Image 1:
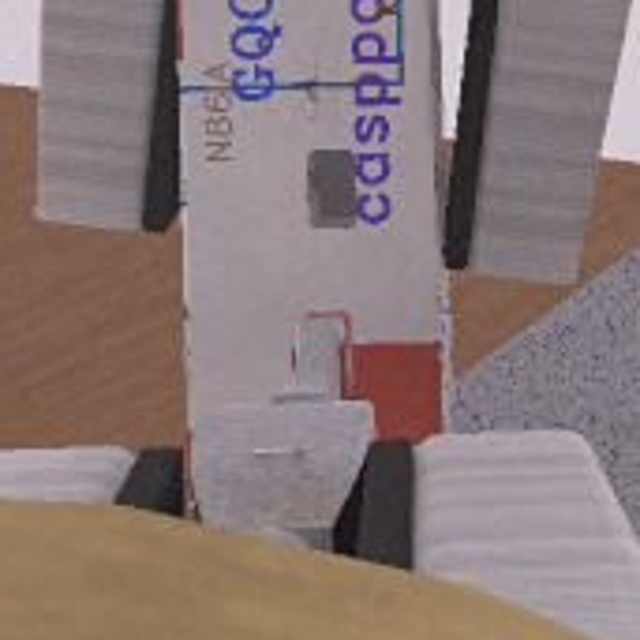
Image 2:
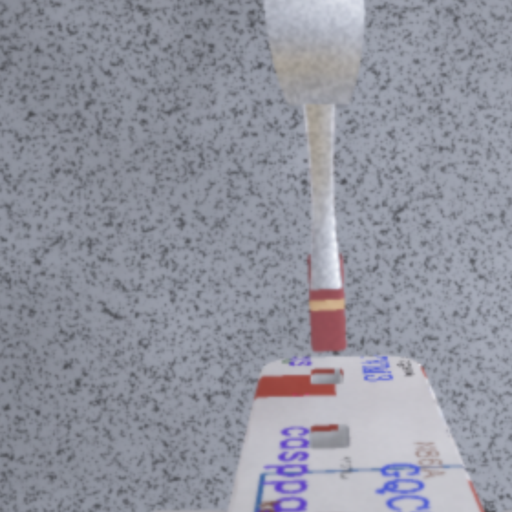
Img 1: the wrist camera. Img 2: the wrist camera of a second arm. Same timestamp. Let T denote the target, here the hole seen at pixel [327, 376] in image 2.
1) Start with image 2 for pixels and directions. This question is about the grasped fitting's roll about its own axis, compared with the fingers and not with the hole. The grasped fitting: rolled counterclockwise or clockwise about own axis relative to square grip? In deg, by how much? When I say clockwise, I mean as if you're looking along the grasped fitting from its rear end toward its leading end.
0.0 degrees
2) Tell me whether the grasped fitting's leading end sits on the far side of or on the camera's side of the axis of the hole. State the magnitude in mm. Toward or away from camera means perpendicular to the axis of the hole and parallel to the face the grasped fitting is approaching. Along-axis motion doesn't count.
8.5 mm to the camera's side
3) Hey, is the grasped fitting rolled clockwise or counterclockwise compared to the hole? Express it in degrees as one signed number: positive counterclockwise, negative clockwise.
0.0
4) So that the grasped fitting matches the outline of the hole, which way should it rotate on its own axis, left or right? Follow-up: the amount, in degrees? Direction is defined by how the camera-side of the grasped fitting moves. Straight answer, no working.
0.0 degrees
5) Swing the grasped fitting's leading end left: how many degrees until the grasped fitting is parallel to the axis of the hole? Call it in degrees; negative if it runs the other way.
2.4
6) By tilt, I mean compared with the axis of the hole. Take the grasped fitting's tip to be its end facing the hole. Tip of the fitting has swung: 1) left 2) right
2
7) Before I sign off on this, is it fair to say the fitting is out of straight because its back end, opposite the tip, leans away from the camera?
Yes
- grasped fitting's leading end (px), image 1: [327, 350]
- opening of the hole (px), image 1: [339, 438]
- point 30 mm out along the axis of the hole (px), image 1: [295, 565]
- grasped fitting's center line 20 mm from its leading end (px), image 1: [309, 429]
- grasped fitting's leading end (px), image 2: [328, 345]
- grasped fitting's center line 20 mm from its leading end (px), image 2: [321, 170]
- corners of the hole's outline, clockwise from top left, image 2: [311, 368], [342, 368], [344, 383], [310, 384]
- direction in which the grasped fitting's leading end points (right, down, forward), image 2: [0.02, 0.99, 0.12]
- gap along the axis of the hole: 6.3 mm
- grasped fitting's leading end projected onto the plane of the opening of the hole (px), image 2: [328, 398]
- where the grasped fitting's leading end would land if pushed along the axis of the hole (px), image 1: [335, 333]
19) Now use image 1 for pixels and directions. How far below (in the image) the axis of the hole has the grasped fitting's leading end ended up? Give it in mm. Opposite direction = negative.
-8.5
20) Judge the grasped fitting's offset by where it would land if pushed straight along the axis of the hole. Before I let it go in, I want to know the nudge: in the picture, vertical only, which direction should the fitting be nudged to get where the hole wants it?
Down
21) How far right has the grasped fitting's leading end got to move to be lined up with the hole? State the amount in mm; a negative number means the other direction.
0.4
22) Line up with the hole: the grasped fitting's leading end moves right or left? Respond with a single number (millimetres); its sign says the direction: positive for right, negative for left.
0.4
